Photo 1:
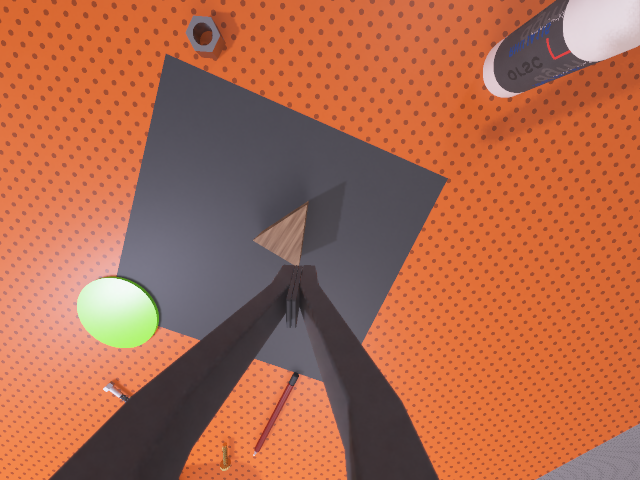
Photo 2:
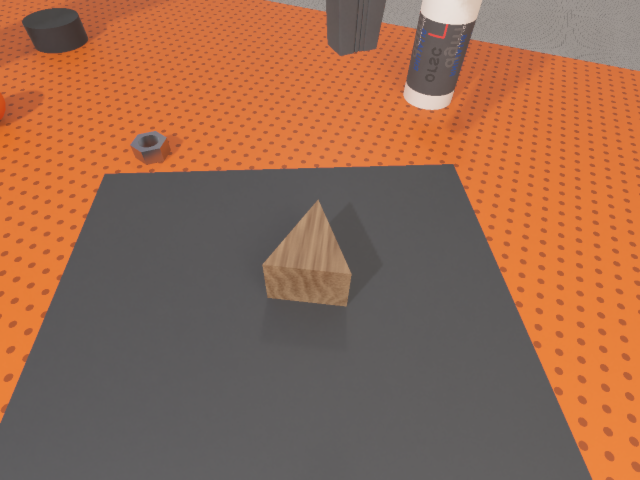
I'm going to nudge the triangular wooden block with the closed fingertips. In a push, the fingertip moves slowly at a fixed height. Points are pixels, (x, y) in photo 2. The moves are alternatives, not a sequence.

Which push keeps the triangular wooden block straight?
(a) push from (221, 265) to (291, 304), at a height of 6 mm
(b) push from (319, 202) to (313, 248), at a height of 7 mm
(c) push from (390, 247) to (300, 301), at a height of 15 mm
(b)
